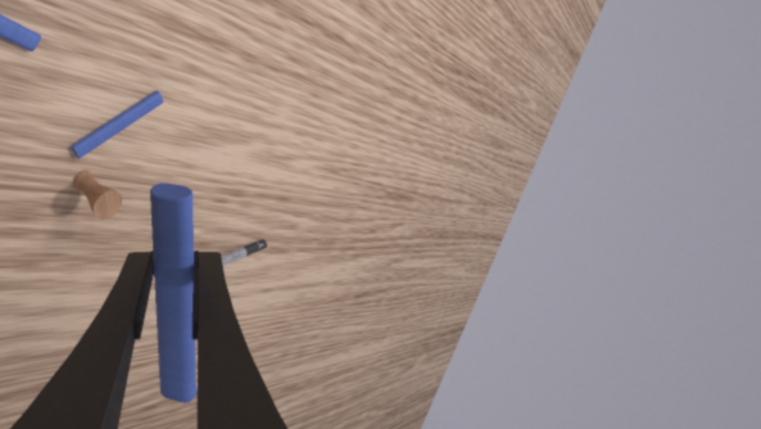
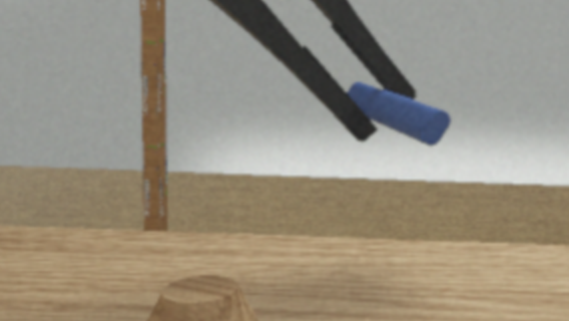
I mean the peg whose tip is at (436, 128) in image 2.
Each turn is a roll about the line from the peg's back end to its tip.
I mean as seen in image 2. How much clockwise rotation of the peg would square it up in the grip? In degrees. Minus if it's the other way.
17
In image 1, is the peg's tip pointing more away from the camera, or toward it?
Away
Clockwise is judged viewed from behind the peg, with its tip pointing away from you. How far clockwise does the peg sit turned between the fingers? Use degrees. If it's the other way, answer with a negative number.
17
